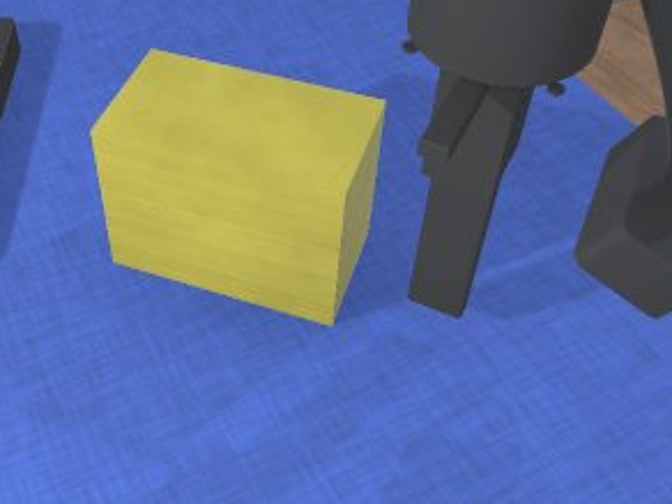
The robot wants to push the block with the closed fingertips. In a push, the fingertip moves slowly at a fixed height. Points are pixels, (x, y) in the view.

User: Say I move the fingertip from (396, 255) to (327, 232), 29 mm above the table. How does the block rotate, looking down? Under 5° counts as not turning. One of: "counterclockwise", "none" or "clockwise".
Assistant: none
